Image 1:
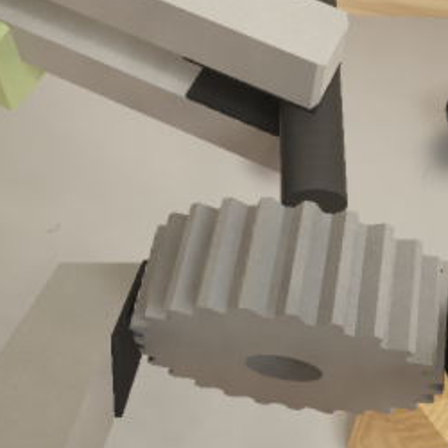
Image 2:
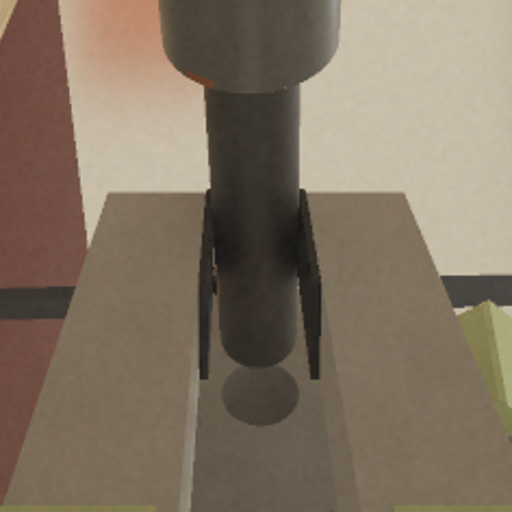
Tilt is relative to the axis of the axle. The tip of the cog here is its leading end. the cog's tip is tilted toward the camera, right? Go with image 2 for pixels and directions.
no
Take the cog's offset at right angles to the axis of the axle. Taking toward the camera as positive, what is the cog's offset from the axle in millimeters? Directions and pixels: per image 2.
2.3 mm
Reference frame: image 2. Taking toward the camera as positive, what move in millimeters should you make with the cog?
-2.3 mm
